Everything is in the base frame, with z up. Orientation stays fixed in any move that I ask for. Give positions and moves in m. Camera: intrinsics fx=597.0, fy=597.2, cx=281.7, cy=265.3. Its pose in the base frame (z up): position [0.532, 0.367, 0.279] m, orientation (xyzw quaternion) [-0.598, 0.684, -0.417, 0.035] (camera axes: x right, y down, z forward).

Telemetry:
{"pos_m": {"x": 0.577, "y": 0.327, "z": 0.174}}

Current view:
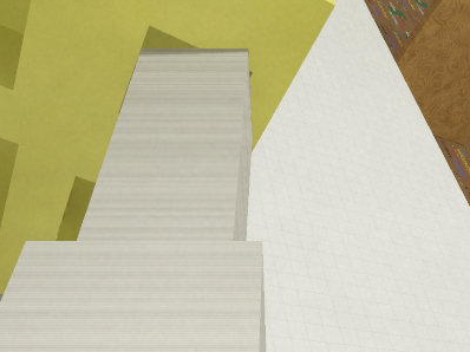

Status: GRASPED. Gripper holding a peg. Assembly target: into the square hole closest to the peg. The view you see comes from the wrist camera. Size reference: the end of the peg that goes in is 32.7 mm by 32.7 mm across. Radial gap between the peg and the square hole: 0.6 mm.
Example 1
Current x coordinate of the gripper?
0.577 m
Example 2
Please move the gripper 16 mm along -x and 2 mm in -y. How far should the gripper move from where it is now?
{"x": -0.016, "y": -0.002, "z": 0.000}
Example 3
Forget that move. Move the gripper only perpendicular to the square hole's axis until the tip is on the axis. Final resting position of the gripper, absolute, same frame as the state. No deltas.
{"x": 0.579, "y": 0.332, "z": 0.172}
